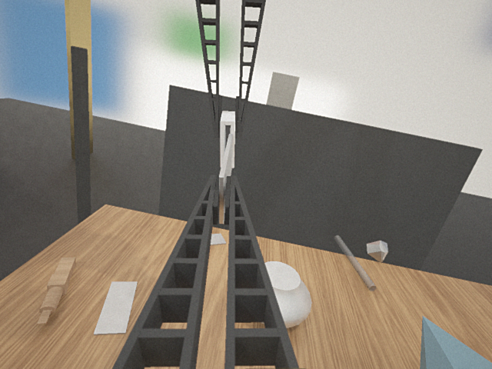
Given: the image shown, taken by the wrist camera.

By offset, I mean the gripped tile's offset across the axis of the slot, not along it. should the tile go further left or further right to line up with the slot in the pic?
further left
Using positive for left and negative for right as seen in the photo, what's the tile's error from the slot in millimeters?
-2.4 mm
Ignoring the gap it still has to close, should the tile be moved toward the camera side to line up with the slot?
Yes
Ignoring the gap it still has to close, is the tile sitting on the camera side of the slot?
No
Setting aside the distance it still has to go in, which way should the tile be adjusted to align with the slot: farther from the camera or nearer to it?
Nearer
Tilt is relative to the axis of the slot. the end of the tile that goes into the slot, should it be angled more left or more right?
left
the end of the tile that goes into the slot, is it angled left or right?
right
